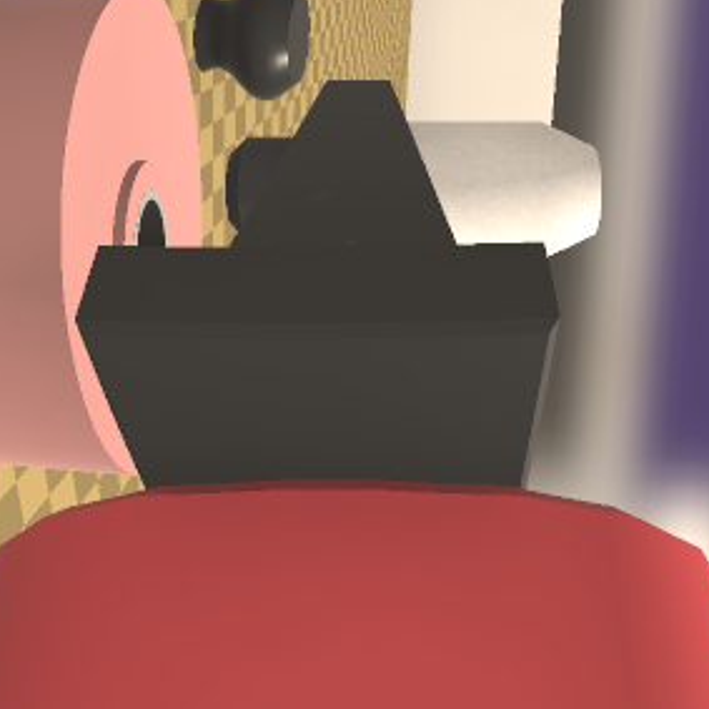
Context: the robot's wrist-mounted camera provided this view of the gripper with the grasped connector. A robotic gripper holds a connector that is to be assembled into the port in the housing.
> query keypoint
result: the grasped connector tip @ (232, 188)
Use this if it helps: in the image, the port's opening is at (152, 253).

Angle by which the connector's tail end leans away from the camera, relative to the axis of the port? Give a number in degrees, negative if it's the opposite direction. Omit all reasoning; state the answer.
-1
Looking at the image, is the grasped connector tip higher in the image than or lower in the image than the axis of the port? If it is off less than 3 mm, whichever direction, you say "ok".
higher
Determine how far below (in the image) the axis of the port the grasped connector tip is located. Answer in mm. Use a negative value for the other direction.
-8.7
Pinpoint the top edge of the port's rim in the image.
(151, 199)
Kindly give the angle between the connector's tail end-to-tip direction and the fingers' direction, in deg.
88
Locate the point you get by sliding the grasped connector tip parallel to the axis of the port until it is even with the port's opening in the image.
(152, 188)
